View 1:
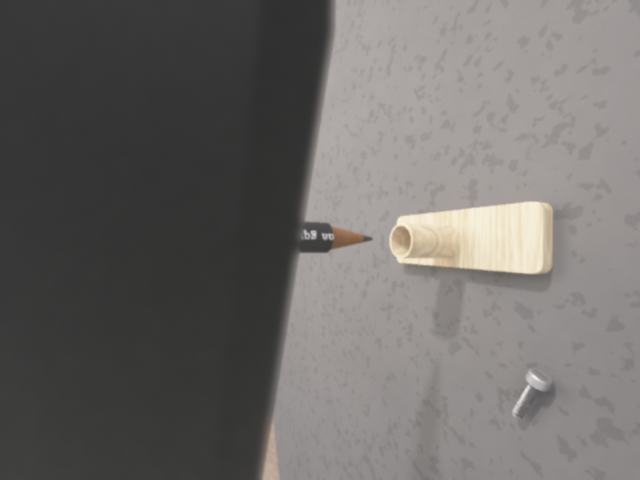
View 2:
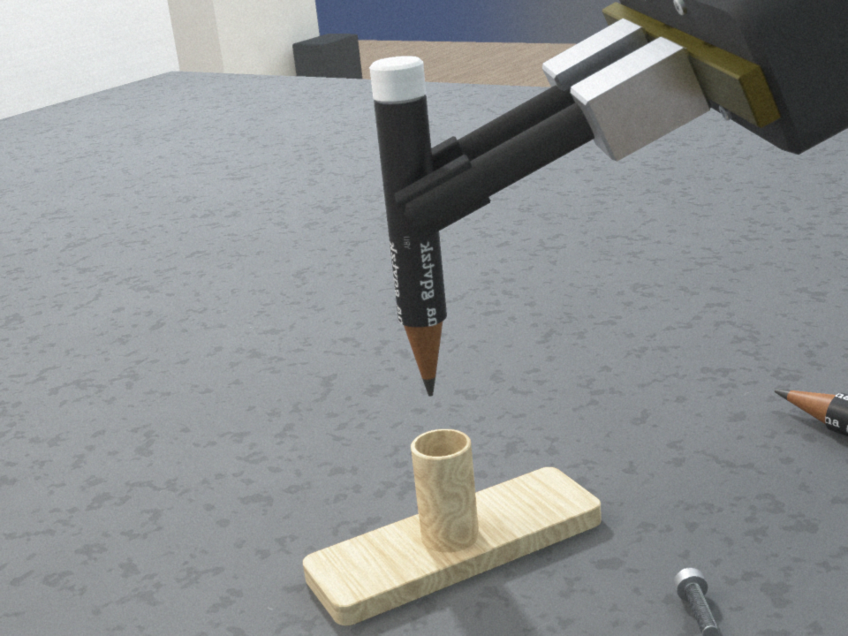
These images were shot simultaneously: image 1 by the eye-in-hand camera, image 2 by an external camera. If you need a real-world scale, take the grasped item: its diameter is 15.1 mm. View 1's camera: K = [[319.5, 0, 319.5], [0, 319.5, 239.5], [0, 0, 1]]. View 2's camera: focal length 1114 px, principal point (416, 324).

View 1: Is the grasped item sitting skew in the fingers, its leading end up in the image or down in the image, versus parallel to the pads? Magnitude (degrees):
Up, 0.1 degrees
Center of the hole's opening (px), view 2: (440, 443)
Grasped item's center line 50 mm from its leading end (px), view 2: (415, 246)
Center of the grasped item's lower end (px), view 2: (430, 395)
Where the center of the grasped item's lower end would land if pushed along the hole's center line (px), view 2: (435, 443)
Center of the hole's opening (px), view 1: (400, 240)
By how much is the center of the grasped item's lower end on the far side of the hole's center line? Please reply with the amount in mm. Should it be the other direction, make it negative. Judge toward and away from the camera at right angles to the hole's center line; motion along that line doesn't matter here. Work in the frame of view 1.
2
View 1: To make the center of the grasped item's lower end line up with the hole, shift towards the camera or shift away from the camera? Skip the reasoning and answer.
Towards
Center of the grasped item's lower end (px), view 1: (372, 238)
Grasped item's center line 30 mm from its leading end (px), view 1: (320, 237)
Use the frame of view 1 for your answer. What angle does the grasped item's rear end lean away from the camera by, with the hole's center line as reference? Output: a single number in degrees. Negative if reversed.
0.0
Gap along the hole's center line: 18 mm
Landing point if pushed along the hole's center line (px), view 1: (398, 239)
